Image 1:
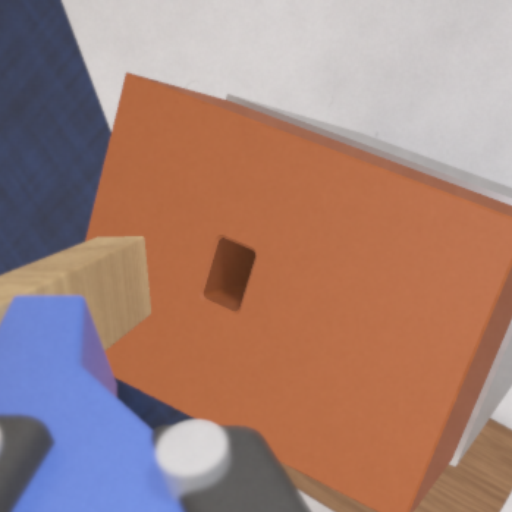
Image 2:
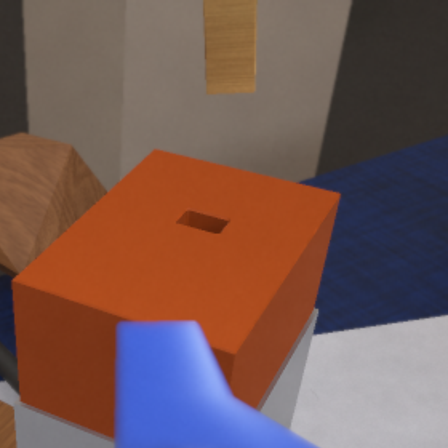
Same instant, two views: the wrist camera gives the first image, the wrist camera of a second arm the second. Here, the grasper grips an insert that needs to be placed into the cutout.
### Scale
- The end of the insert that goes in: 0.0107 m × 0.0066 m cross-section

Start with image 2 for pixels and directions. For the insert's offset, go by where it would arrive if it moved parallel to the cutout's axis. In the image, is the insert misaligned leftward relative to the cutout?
No
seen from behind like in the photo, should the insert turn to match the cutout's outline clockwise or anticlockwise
clockwise
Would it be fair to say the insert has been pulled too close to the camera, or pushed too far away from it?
pulled
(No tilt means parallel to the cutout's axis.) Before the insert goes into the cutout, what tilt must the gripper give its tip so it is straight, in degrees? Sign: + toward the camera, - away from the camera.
+17°
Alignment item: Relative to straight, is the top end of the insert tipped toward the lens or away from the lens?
The top end is tipped 17° toward the lens.
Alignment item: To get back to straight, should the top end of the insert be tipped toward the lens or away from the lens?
The top end should be tipped 17° away from the lens.
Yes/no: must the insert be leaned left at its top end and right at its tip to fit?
no
